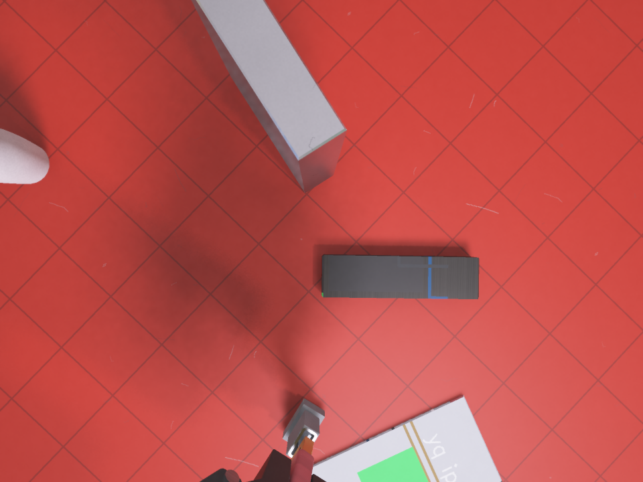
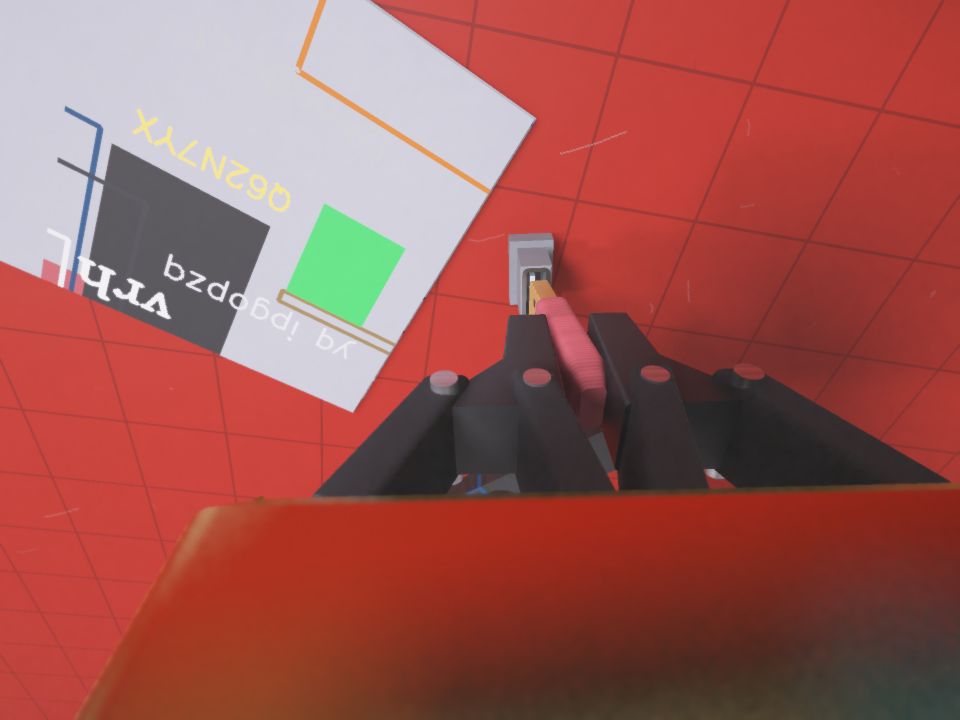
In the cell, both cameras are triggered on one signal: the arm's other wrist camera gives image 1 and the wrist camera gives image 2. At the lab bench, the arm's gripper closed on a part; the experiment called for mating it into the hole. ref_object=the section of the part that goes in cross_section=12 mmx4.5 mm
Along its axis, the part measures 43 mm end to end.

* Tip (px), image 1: [302, 450]
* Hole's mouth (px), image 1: [302, 444]
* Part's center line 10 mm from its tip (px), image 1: [299, 464]
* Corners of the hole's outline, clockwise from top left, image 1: [305, 429], [315, 435], [300, 459], [290, 453]
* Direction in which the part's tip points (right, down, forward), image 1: [0.08, 0.07, 0.99]
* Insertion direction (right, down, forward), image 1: [-0.02, 0.00, 1.00]
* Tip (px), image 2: [537, 301]
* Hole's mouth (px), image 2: [535, 294]
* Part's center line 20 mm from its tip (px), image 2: [558, 342]
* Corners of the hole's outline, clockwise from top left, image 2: [526, 272], [546, 271], [544, 314], [526, 315]
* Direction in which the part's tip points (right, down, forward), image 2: [-0.13, -0.54, 0.83]
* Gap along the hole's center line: 4.0 mm
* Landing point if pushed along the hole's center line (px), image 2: [535, 294]
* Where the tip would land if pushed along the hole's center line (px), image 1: [302, 444]
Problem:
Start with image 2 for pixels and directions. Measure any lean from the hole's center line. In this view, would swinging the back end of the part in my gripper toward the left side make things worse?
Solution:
No
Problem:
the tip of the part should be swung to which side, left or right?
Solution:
right
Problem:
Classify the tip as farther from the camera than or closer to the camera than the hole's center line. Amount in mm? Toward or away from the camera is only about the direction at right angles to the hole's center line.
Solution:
0.1 mm farther
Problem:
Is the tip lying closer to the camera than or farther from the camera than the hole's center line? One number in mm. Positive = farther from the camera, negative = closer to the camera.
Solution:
0.1
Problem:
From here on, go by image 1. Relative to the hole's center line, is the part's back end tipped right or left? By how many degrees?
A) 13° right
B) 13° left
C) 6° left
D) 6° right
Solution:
C
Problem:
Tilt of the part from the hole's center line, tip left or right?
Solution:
Right
